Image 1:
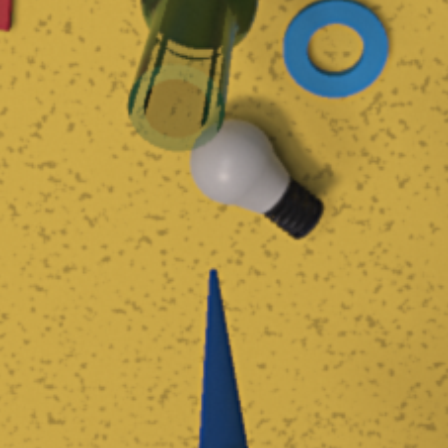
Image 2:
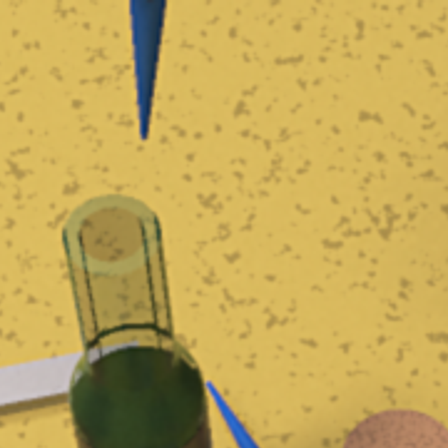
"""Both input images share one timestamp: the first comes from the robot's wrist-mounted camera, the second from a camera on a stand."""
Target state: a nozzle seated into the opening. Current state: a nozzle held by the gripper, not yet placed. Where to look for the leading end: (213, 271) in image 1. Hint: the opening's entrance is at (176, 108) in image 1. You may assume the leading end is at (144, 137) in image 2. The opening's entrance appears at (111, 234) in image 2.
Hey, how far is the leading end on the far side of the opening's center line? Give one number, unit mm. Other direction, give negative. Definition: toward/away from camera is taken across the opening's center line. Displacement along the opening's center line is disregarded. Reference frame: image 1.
6.3

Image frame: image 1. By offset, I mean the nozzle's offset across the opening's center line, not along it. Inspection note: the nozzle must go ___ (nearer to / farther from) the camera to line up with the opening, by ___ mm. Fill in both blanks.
Nearer to, 6.3 mm

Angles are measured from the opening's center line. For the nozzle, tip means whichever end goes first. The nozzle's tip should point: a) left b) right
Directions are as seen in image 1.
b

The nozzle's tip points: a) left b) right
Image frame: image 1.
a

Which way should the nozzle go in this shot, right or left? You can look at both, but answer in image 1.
It should go left.
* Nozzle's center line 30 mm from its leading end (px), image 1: (221, 419)
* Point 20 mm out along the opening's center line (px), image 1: (164, 164)
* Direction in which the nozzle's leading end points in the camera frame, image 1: [-0.09, -0.45, 0.89]
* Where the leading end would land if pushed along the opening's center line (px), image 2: (161, 269)
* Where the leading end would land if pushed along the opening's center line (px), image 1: (226, 147)
